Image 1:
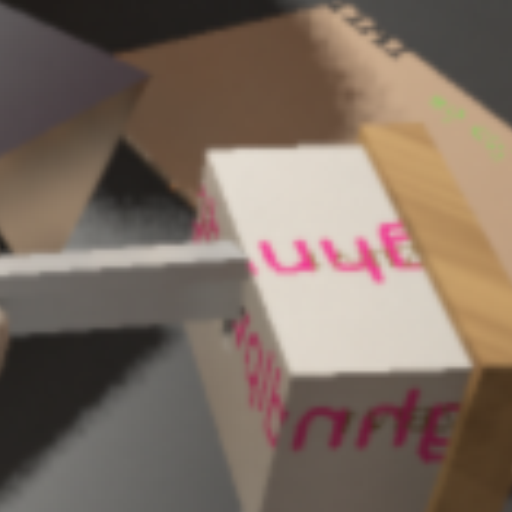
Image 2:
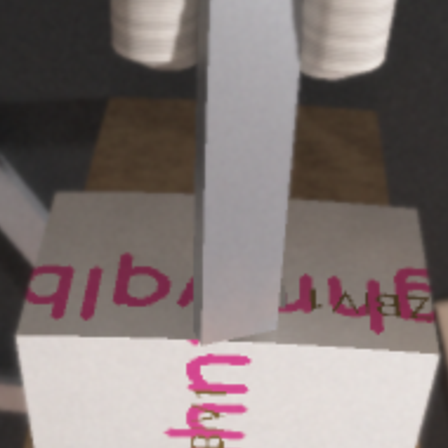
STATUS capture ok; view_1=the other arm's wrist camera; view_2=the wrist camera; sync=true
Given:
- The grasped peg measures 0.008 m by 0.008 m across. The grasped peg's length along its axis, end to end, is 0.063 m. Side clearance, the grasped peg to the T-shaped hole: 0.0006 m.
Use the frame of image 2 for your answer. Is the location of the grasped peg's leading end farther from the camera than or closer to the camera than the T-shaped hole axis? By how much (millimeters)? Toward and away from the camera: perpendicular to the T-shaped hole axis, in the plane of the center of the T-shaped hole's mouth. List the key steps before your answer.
Image 2: leading end at (225, 313), T-shaped hole at (243, 278)
Image 1: leading end at (239, 282), T-shaped hole at (230, 315)
Let g be the gap along the axis, d the offset away from image 2's camera, and s the offset to the right in image 2
s ≈ -1.6 mm
In image 2 it looks -3.8 mm out along the axis: 0.78 g + 0.63 d + 0.01 s = -3.8
In image 1 it looks -3.9 mm across the axis (down is positive): 0.77 d - 0.64 s = -3.9
Solving: g = 0.3 mm, d = -6.4 mm
So: 6.4 mm closer
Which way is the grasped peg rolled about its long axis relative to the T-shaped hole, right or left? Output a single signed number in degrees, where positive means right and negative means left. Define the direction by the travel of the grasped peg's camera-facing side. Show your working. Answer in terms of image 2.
Across its leading end, its midline runs from (188, 322) to (262, 306)
Matched to the T-shaped hole, that would run from (186, 312) to (264, 315)
So it's rolled about 23° right
So: 23
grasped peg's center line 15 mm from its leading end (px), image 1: (112, 291)
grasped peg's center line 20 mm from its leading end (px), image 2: (232, 144)
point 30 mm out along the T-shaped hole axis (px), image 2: (261, 24)
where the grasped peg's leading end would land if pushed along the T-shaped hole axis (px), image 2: (225, 316)
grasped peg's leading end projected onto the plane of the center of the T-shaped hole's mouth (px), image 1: (241, 282)
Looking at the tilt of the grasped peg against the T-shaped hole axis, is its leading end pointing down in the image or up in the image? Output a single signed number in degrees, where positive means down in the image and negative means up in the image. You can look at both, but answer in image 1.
-2
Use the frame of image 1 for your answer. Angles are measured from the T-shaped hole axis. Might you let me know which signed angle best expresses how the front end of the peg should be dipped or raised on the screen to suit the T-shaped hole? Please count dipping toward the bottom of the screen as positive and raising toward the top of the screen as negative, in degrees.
+2°
